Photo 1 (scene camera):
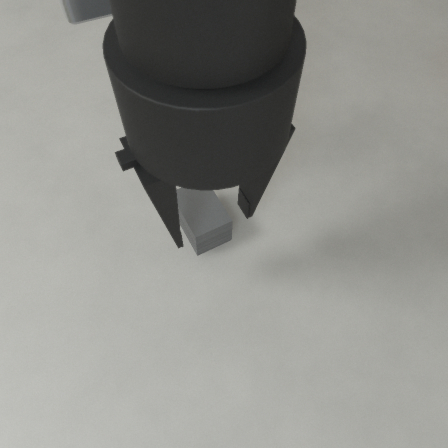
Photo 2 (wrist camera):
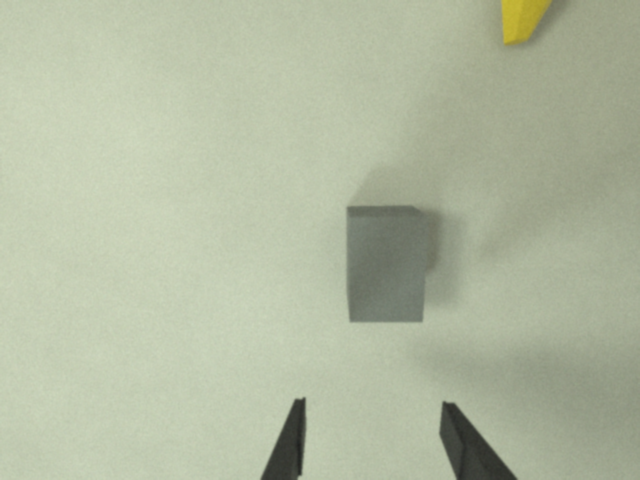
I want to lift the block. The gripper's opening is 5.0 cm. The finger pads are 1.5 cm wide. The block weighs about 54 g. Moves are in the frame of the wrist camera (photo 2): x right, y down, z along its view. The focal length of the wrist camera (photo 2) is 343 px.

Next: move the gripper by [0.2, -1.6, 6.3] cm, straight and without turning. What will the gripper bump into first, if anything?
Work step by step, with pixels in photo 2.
Path of the gripper's tip: [372, 415] to [359, 329]
Height above the table: 7.4 cm to 0.9 cm
Nothing is in the way.
Answer: Nothing

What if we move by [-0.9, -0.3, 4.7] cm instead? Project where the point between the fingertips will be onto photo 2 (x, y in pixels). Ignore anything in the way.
[341, 361]

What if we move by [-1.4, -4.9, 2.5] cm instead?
[332, 277]
